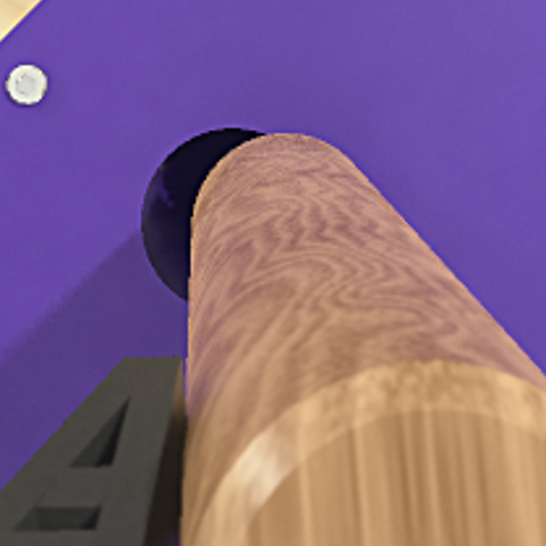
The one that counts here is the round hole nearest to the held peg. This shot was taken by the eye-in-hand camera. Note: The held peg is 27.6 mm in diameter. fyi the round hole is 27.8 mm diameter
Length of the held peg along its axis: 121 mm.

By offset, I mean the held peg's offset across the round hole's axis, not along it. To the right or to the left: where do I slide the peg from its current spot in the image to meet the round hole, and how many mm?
To the left, 8.1 mm
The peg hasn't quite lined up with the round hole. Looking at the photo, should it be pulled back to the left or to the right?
It should be pulled back to the left.
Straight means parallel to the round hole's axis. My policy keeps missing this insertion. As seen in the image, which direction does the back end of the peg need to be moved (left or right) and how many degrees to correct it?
Left, 4 degrees
